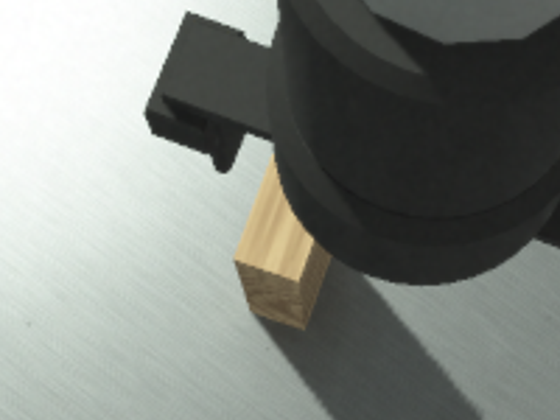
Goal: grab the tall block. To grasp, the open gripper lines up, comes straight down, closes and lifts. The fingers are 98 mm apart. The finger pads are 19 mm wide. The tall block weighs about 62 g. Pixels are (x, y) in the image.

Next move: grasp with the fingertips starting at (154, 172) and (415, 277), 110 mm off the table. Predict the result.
The fingers miss it, and close on air.
